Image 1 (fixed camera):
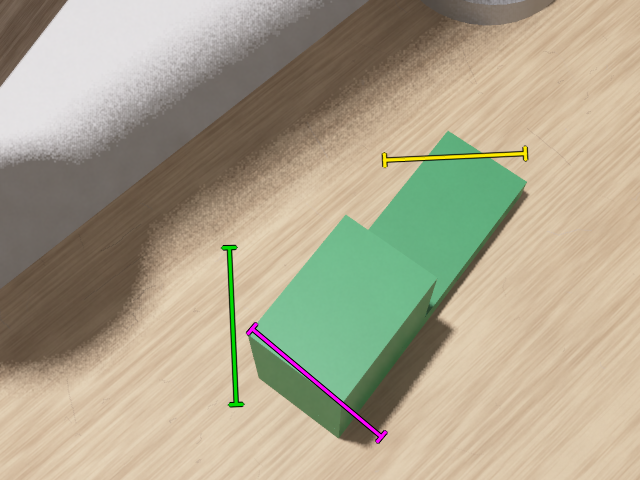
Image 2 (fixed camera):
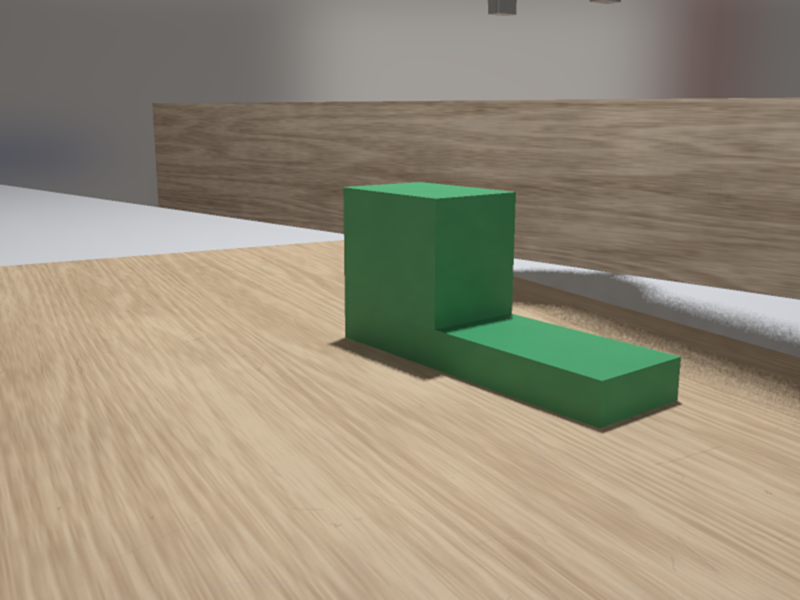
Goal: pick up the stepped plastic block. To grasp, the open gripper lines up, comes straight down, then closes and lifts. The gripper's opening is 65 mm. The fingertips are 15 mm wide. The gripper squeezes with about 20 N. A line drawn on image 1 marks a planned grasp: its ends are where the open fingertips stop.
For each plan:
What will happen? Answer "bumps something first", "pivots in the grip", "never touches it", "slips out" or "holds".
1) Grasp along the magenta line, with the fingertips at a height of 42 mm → holds
